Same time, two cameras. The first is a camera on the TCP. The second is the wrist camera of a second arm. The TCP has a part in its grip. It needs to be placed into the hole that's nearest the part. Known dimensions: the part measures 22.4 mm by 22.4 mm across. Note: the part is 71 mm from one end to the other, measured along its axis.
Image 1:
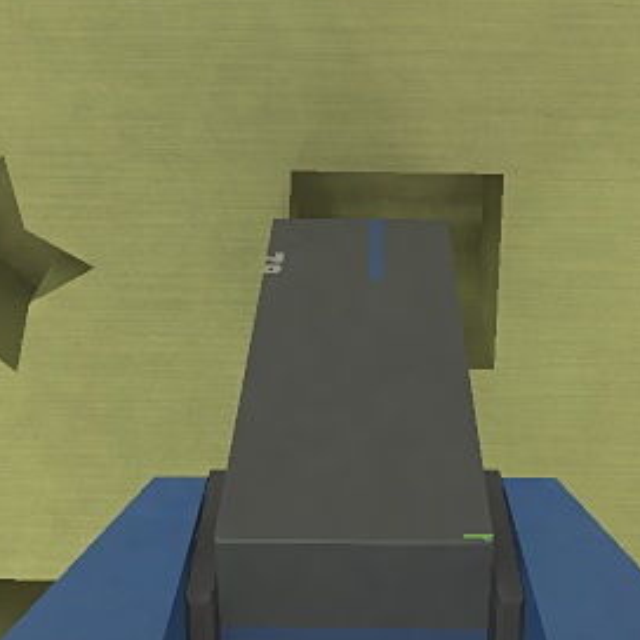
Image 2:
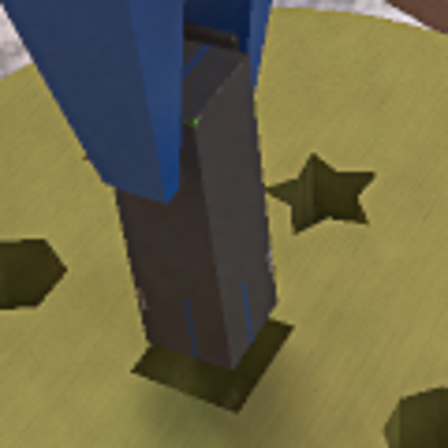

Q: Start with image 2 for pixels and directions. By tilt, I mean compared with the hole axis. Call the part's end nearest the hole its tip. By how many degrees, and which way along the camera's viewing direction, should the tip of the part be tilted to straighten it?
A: 2° away from the camera
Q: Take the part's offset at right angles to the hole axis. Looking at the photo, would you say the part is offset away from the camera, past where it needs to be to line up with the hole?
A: Yes
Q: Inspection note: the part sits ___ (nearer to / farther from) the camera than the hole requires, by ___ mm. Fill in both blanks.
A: Farther from, 5 mm
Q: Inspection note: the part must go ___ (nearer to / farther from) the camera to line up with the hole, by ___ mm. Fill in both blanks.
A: Nearer to, 5 mm
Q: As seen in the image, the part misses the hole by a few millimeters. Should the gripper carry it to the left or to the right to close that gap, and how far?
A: To the left, 1 mm
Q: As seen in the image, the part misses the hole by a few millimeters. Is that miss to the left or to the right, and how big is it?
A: To the right, 1 mm
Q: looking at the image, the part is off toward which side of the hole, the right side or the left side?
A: the right side
